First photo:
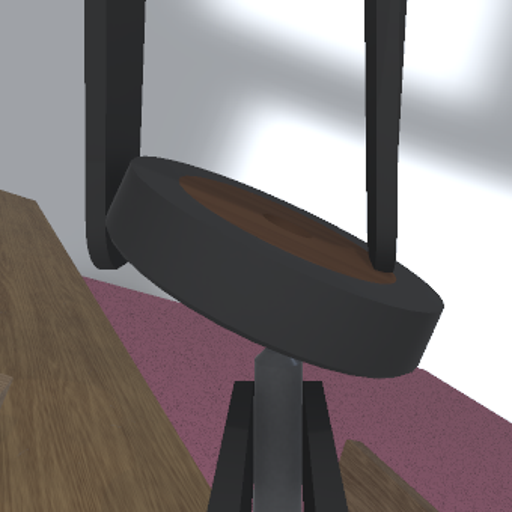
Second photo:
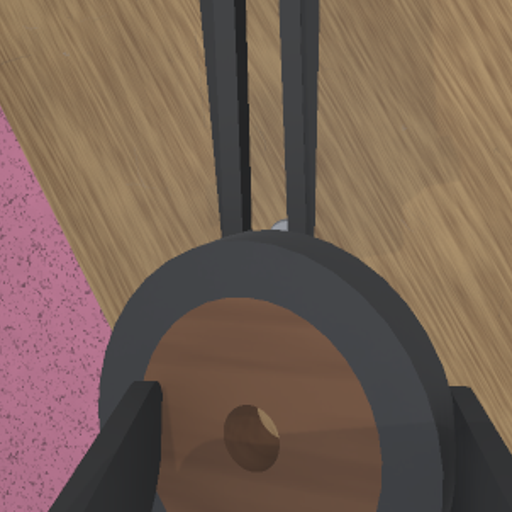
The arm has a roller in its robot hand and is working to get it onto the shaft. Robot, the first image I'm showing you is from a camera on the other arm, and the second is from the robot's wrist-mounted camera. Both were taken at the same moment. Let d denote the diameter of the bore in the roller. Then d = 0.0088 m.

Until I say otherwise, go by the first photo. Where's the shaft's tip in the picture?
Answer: (278, 349)
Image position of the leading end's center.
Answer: (261, 282)
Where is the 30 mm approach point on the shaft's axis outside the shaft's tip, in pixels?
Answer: (279, 164)
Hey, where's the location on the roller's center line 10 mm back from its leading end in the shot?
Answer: (287, 225)
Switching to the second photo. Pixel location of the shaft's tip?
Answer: (269, 391)
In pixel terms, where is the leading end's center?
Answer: (283, 408)
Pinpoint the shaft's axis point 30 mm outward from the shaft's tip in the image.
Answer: (256, 504)
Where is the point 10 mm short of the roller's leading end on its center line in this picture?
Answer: (251, 438)
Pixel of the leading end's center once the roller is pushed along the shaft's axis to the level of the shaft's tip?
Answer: (285, 375)
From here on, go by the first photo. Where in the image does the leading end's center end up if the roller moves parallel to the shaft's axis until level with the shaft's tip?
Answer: (261, 354)
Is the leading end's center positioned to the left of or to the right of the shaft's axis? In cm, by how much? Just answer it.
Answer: Left, 0.28 cm
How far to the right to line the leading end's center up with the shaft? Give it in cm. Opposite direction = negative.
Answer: +0.28
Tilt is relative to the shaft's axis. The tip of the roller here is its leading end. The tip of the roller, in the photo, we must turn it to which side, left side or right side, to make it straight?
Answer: right
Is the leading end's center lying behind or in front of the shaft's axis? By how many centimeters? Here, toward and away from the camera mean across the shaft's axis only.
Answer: In front, 0.24 cm
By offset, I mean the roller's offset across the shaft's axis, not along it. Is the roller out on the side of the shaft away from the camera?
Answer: No
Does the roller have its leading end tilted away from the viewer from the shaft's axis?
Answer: Yes
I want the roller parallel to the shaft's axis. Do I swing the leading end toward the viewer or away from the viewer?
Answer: Toward
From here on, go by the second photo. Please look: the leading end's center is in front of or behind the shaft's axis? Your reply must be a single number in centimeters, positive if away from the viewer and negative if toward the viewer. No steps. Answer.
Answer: -0.28
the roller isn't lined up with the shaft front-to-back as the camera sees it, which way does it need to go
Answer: back, away from the camera
